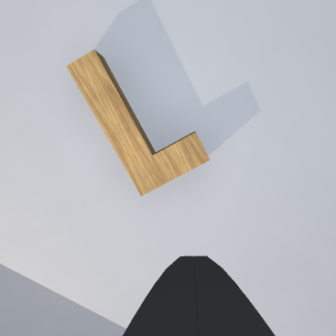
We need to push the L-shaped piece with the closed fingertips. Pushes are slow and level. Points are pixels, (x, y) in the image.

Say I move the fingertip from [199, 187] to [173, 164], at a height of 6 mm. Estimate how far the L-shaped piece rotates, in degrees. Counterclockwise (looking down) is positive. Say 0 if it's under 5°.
0
